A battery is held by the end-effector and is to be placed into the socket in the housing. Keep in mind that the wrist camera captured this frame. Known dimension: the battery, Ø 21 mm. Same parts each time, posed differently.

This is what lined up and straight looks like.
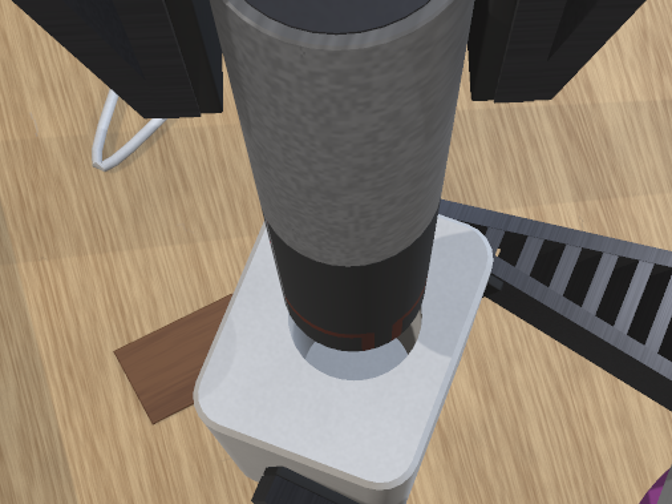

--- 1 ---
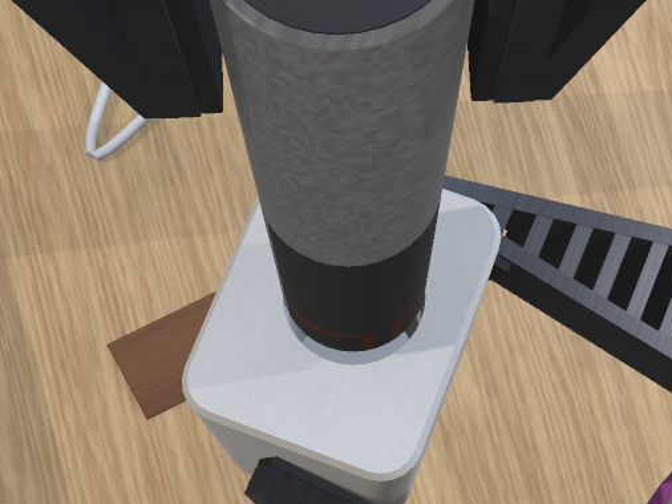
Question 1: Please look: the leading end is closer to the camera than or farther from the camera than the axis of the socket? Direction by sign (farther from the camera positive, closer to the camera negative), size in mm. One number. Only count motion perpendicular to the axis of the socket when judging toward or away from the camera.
0.1

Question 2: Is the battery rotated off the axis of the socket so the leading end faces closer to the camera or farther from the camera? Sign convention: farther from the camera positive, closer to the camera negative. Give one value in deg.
0.0

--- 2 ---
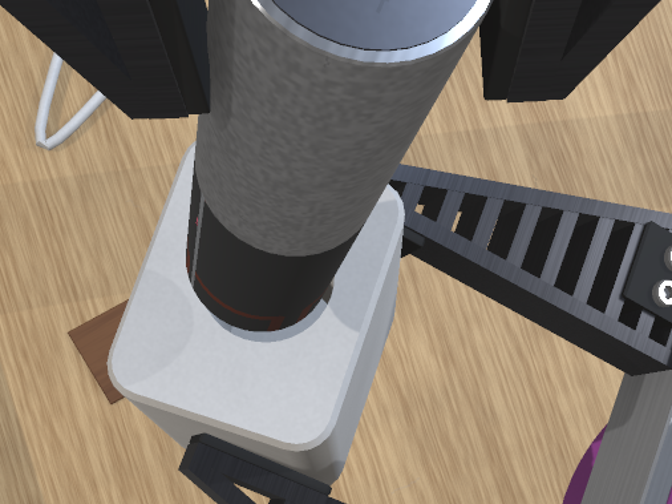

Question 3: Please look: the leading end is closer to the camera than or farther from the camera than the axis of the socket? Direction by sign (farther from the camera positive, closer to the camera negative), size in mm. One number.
-2.5

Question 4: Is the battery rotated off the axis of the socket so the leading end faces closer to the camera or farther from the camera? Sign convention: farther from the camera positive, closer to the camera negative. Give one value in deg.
5.1

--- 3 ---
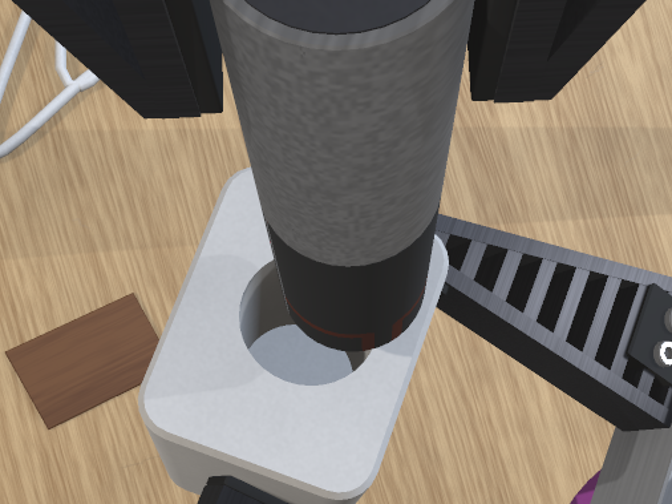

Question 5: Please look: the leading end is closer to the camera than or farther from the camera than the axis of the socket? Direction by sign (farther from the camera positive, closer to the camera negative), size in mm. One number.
3.8

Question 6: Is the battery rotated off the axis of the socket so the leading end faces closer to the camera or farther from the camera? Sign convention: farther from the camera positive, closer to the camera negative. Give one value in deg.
2.1

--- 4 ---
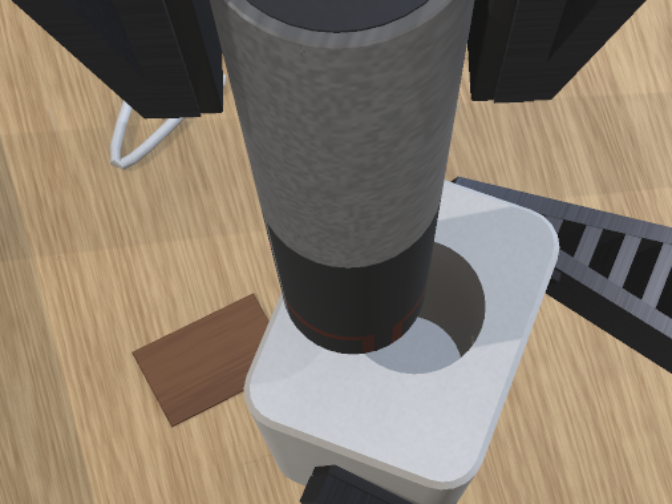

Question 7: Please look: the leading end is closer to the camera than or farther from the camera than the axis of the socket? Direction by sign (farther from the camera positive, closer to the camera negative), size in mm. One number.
0.2

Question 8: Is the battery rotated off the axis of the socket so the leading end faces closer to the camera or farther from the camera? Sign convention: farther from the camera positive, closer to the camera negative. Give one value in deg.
0.0

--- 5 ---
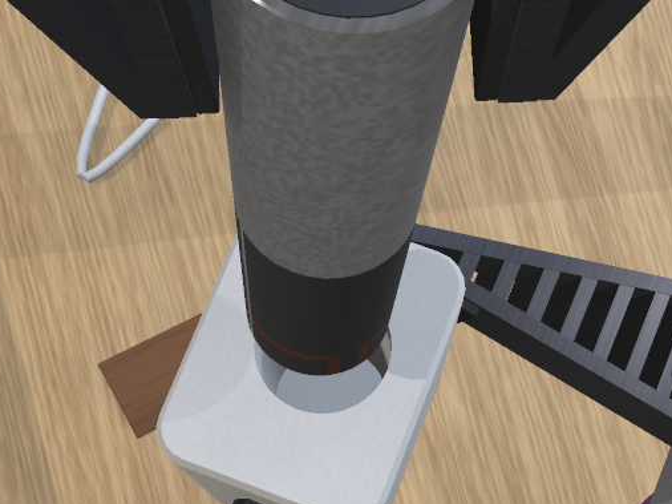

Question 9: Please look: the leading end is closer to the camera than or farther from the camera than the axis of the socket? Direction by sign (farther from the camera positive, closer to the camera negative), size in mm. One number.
2.3

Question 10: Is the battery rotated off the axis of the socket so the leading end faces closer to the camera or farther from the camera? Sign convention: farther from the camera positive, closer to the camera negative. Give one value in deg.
-3.2
